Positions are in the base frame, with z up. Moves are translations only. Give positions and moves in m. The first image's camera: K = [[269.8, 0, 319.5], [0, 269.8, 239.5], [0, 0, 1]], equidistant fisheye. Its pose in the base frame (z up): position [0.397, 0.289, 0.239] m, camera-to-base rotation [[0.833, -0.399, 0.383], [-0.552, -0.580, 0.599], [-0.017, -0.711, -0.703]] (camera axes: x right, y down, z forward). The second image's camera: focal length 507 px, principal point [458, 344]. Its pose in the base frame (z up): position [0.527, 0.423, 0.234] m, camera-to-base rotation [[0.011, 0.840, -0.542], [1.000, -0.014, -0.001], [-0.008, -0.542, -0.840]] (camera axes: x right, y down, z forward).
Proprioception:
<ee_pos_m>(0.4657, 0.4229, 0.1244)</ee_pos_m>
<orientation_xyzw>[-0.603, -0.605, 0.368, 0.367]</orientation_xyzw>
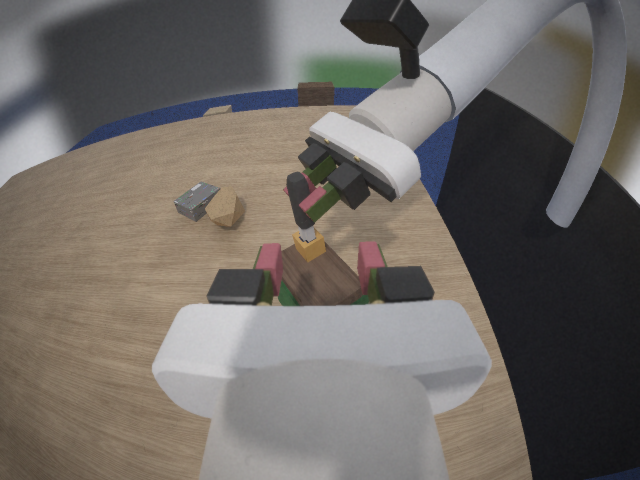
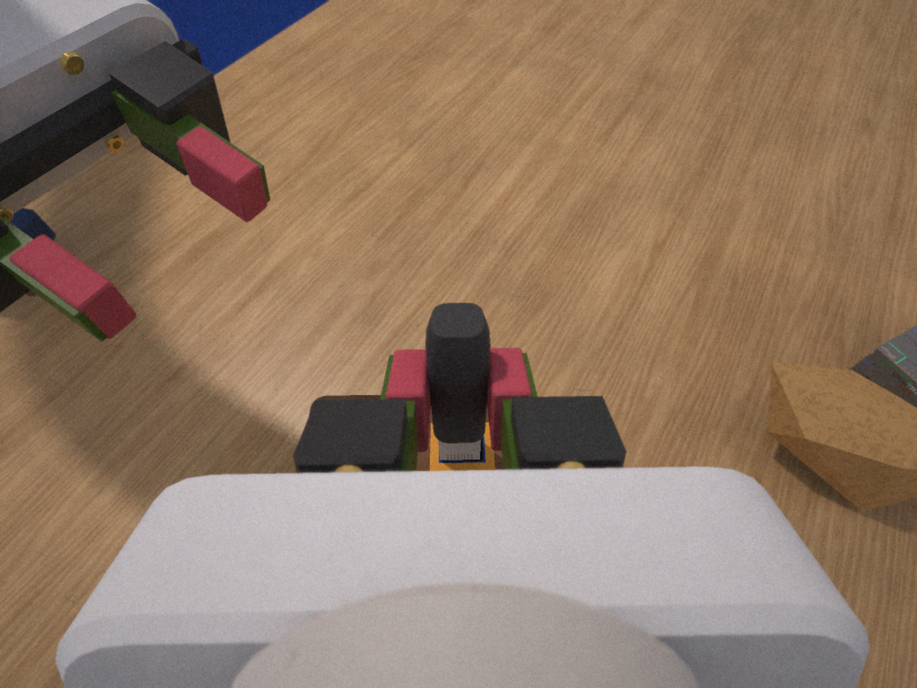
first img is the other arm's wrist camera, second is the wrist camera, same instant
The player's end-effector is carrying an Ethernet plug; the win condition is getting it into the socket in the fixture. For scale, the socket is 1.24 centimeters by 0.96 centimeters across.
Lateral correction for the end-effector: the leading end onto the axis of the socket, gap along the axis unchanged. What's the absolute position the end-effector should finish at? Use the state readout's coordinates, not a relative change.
(0.4655, 0.4236, 0.1244)

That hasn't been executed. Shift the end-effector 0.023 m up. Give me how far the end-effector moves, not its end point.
(0.0000, 0.0000, 0.0230)

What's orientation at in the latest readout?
[-0.603, -0.605, 0.368, 0.367]
